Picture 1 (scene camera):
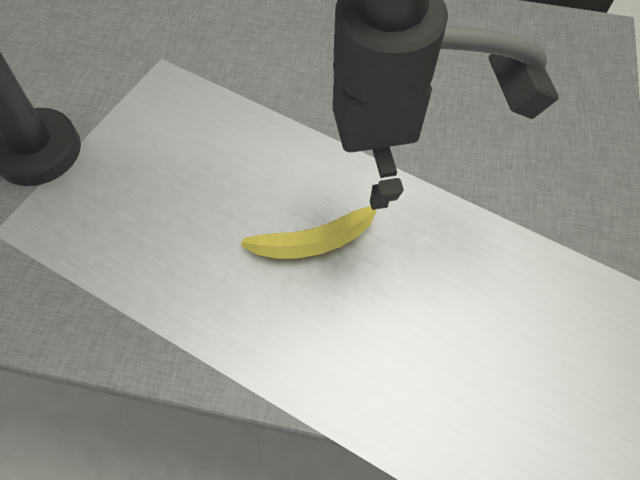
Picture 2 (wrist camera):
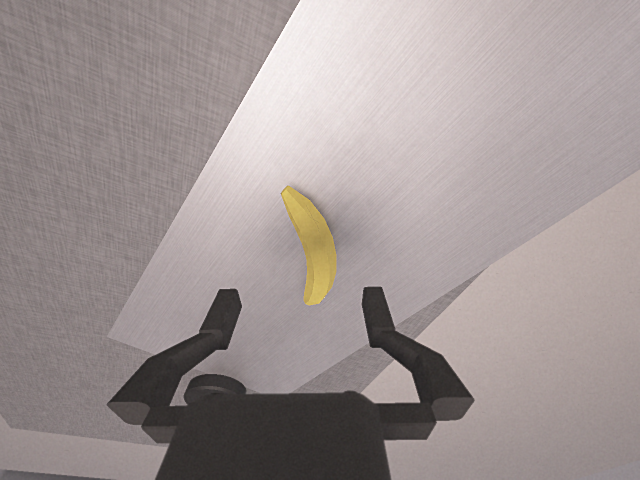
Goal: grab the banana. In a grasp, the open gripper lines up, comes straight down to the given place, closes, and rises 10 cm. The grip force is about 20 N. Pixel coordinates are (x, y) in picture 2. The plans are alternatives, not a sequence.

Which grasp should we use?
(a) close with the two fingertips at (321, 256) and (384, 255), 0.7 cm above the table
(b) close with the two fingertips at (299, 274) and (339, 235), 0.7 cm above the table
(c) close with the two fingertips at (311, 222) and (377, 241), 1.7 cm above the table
(b)
